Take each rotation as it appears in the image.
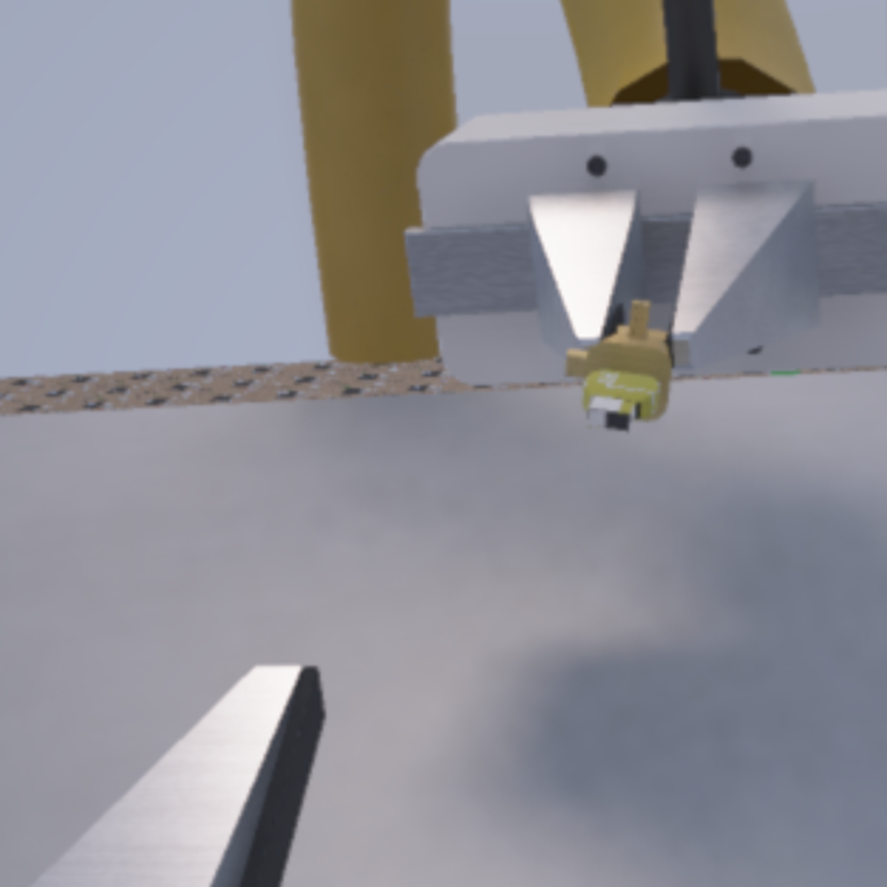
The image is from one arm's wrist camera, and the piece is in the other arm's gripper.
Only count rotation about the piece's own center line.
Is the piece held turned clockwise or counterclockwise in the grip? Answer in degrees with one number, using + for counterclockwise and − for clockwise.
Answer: -11
